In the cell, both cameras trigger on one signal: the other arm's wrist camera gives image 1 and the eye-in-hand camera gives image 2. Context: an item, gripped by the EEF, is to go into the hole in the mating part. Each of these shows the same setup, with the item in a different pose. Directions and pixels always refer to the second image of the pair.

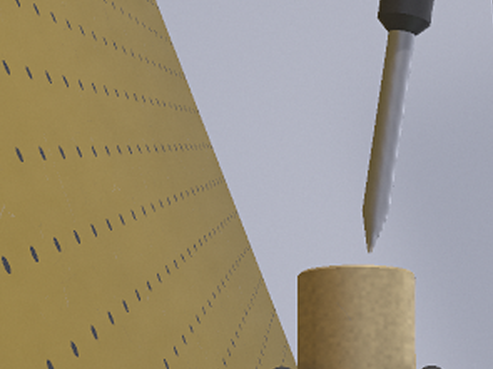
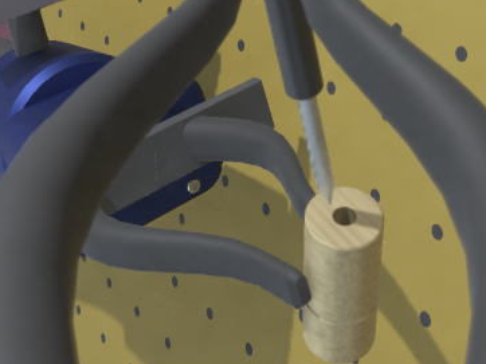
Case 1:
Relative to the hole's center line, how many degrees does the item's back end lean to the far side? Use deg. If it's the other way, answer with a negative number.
-2.0
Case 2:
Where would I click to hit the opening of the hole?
(344, 216)

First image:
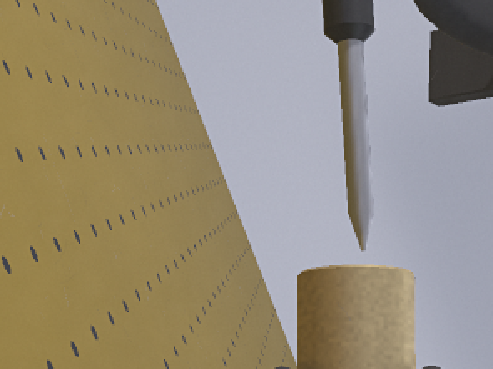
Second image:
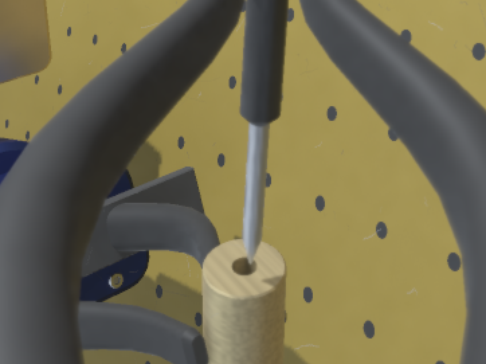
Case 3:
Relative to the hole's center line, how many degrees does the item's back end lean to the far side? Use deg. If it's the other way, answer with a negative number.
2.3
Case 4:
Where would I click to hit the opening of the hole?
(244, 266)

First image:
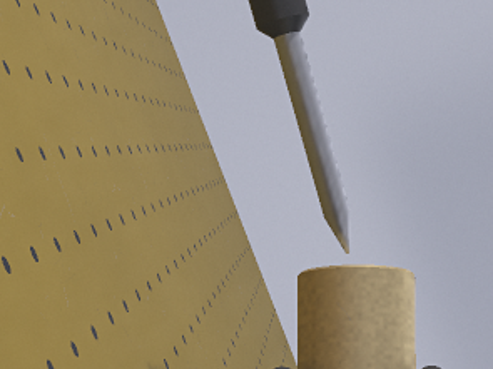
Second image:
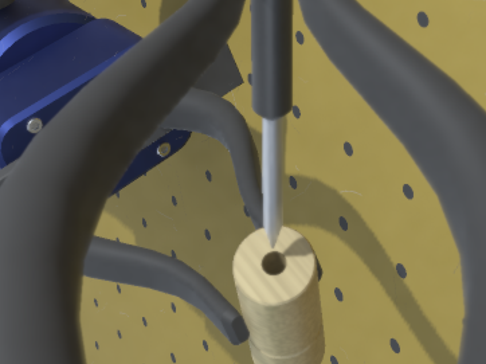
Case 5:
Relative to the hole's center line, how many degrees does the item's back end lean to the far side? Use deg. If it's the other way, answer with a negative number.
18.7
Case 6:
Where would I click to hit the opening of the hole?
(274, 263)

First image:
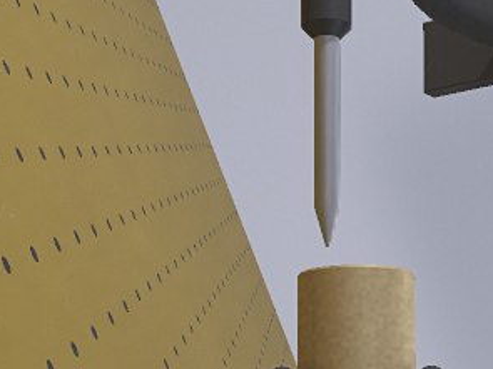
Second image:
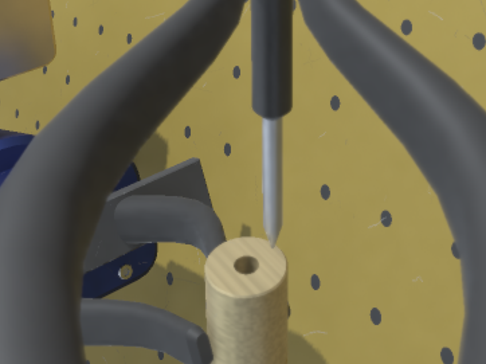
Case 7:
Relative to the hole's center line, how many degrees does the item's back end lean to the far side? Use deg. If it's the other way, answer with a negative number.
0.0
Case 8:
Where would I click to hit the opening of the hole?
(246, 265)

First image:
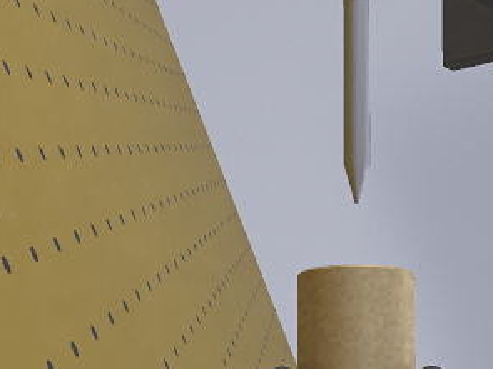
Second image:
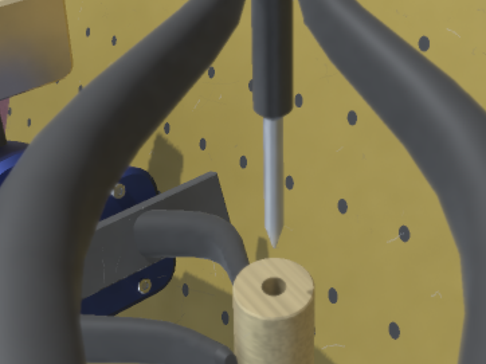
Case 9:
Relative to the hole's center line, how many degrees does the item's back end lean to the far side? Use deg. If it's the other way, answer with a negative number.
0.0
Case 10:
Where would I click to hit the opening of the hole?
(273, 286)
